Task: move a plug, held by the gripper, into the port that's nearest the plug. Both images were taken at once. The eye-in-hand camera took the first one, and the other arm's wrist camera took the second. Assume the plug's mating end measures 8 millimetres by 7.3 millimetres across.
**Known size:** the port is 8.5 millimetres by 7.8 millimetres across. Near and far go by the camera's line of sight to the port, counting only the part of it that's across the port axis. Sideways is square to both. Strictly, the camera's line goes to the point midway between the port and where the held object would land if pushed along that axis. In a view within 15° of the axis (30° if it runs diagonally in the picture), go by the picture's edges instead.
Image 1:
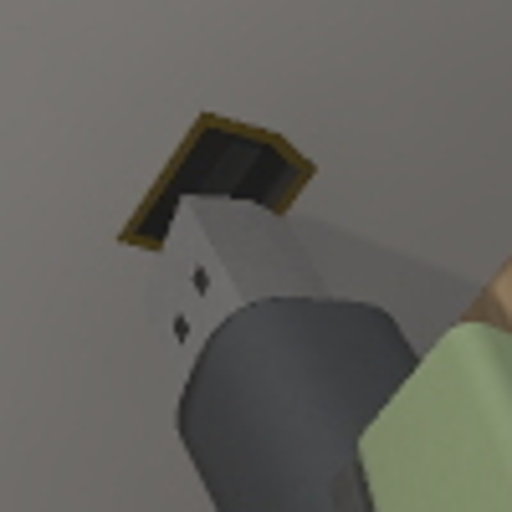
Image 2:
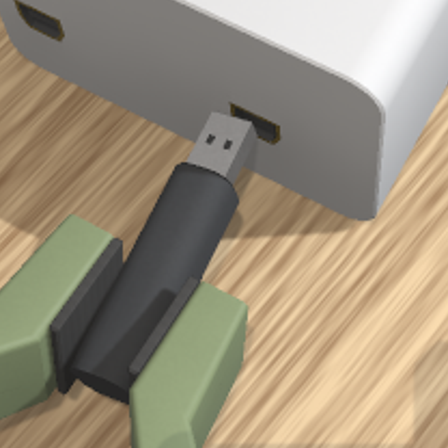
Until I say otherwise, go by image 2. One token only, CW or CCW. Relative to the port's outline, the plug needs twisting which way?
CW
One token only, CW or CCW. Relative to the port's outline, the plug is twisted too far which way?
CCW
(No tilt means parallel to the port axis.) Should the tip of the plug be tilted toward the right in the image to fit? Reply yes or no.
yes
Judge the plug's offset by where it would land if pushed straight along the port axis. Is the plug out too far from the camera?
Yes
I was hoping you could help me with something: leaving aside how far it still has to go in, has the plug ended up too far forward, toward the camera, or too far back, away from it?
back
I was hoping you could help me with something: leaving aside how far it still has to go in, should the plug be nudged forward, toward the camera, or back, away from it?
forward
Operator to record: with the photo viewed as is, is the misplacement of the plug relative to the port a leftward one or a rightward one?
Leftward
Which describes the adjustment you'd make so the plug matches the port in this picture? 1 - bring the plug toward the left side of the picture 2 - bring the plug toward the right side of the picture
2
